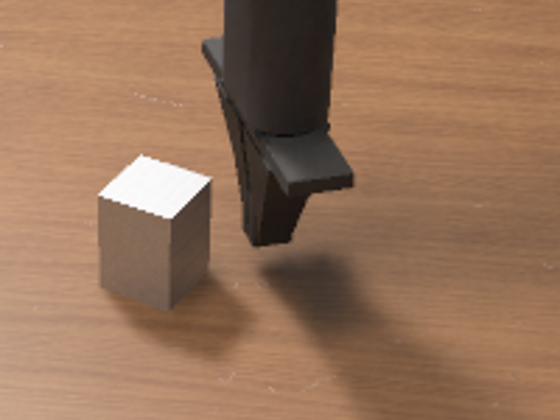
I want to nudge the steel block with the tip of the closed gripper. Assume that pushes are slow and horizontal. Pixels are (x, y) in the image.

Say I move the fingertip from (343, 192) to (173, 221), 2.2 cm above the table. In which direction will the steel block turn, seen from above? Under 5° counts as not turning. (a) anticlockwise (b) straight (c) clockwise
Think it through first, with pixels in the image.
In the image, it goes mostly left.
The center of mass is at (154, 233). Projected to the push's height, it's at (155, 224).
The push's line passes through the center of mass.
Pushing left, through the center of mass, slides it with almost no turn.
Answer: b
